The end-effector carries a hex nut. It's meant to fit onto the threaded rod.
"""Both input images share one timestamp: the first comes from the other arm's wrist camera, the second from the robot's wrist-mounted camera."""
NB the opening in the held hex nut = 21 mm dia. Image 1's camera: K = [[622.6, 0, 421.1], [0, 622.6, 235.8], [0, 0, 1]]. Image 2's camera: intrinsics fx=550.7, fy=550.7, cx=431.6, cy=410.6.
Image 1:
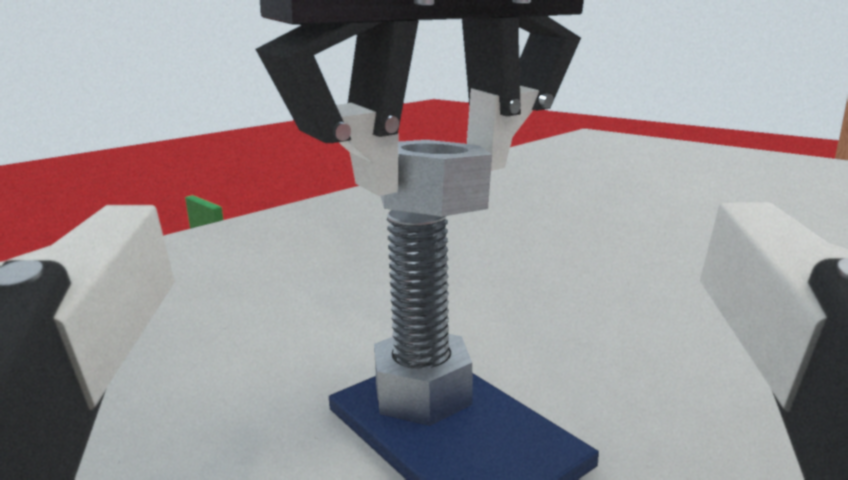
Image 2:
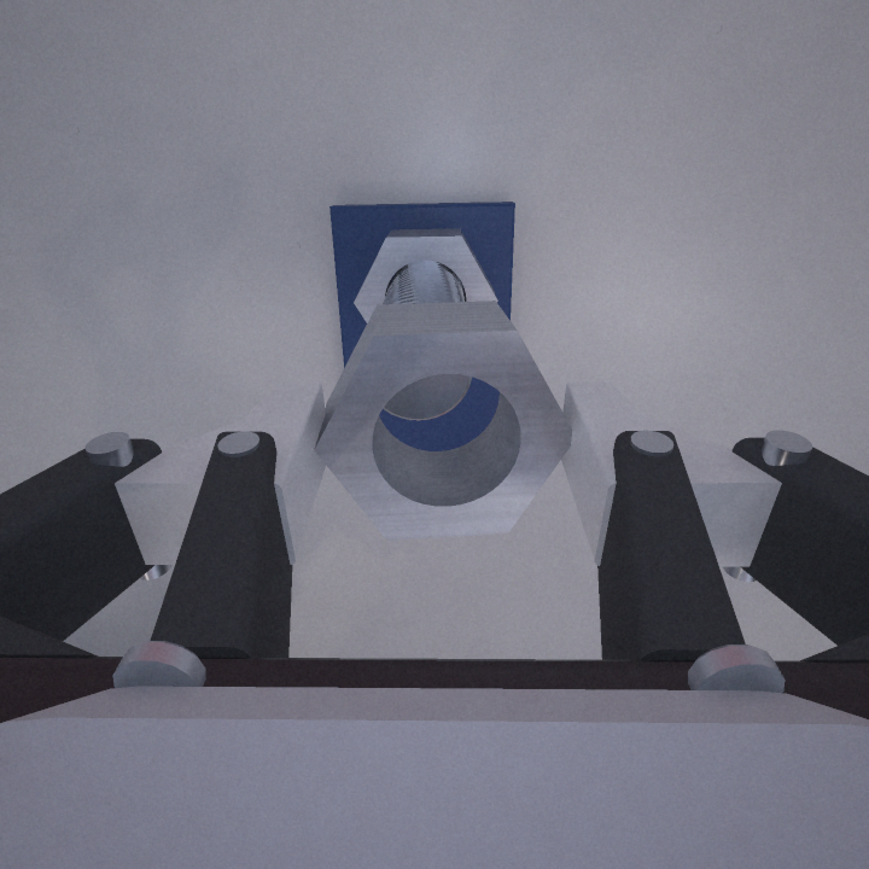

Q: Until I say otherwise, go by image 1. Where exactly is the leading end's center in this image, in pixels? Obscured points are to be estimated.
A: (432, 202)

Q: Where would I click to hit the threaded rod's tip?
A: (417, 212)

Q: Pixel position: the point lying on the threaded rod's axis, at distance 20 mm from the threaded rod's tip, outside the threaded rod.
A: (415, 150)

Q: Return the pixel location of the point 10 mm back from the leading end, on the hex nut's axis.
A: (433, 170)

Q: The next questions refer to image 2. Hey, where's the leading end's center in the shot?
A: (437, 396)

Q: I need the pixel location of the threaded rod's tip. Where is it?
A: (416, 371)

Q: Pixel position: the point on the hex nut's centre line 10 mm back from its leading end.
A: (442, 422)

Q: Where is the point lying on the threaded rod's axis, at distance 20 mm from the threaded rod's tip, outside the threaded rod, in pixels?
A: (410, 421)

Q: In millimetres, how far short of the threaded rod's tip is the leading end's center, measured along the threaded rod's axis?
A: 3 mm

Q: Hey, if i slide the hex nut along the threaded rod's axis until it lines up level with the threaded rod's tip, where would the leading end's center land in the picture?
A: (438, 389)

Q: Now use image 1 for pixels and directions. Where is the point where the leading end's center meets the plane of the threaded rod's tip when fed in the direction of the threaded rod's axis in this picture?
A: (432, 212)

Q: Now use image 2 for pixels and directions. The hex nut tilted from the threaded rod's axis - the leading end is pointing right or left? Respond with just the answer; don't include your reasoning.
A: left

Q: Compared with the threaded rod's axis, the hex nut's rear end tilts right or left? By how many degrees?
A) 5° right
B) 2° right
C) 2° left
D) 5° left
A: A

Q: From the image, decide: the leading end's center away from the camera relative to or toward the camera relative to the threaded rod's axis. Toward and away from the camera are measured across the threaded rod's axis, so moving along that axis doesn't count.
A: away
